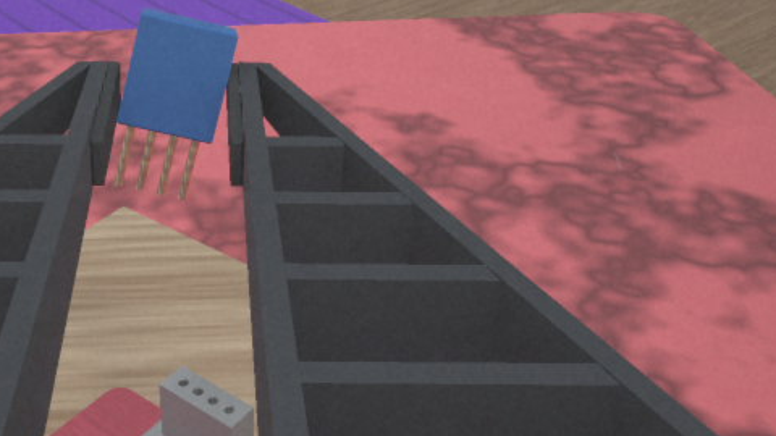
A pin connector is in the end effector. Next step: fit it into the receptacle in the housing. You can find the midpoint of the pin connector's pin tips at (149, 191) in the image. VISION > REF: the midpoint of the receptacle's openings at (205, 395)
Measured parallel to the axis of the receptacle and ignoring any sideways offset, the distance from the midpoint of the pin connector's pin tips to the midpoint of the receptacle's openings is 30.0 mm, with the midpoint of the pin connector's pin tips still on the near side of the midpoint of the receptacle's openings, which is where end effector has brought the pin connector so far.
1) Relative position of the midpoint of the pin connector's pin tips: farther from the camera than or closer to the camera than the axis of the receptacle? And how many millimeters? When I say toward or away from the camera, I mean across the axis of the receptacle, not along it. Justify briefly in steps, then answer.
Tip at (149, 191), receptacle at (205, 395)
Gap along the axis ≈ 30.0 mm
Pushed straight in, it lands at (161, 390)
Its miss has a component of 7.7 px farther from the camera
Scale that way ≈ 5.57 px/mm
Offset = 7.7 / 5.57 = 1.4 mm
So: 1.4 mm farther

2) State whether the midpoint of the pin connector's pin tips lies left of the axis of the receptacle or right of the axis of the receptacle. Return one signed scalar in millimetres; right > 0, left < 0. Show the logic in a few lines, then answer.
Tip at (149, 191), receptacle at (205, 395)
Gap along the axis ≈ 30.0 mm
Pushed straight in, it lands at (161, 390)
Its miss has a component of 43.8 px left
Scale that way ≈ 7.79 px/mm
Offset = 43.8 / 7.79 = 5.6 mm
So: -5.6

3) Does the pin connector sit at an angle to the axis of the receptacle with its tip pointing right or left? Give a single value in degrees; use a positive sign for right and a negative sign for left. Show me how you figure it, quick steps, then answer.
Tip at (149, 191)
20 mm back along its center line: (188, 28)
If it were straight, that would be at (140, 33)
The difference has a component of 48.0 px right
At about 9.03 px/mm, that's 48.0 / 9.03 = 5.3 mm
Its rear end leans asin(5.3 / 20) = 15° that way, so its tip points left
So: -15

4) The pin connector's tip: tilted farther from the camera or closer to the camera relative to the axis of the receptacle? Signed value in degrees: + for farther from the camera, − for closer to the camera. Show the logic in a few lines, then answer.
If it were straight, the pin connector would be seen about 58° from end-on
It's seen about 69° from end-on
Its rear end leans 69 - 58 = 11° farther from the camera, so its tip points closer to the camera
So: -11

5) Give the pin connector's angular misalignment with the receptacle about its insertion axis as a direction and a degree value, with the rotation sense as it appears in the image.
anticlockwise 41 deg

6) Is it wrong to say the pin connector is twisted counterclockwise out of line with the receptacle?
No

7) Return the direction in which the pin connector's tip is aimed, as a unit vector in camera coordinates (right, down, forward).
[-0.23, 0.95, 0.21]
